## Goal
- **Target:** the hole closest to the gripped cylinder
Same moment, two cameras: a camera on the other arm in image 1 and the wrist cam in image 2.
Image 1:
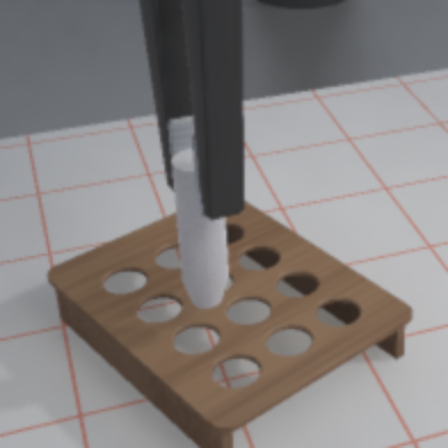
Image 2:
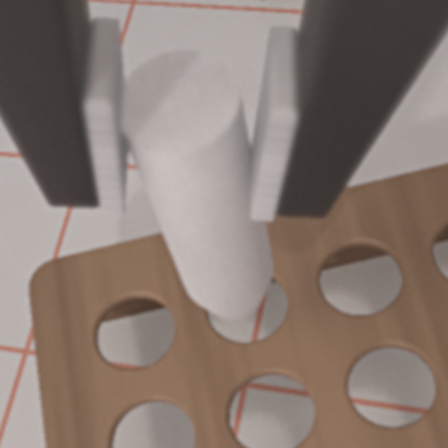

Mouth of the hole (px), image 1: (195, 337)
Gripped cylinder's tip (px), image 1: (207, 299)
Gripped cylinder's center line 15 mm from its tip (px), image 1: (203, 250)
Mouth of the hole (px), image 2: (246, 303)
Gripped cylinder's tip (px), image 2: (234, 293)
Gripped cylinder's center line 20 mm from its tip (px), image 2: (212, 217)
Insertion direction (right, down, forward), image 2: [0.14, 0.40, 0.91]
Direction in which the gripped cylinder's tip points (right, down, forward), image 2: [0.14, 0.40, 0.91]
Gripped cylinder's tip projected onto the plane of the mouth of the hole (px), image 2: (244, 326)
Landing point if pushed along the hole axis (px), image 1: (209, 333)
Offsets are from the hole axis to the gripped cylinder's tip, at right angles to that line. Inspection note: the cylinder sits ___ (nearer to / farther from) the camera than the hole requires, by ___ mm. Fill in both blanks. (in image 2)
Nearer to, 3.5 mm
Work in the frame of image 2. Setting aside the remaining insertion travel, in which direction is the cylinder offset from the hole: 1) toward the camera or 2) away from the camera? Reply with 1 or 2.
1
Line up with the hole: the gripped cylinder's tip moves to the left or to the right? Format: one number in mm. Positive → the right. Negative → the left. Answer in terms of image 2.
+1.3
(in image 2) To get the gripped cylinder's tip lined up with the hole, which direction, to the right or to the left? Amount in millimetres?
Right, 1.3 mm
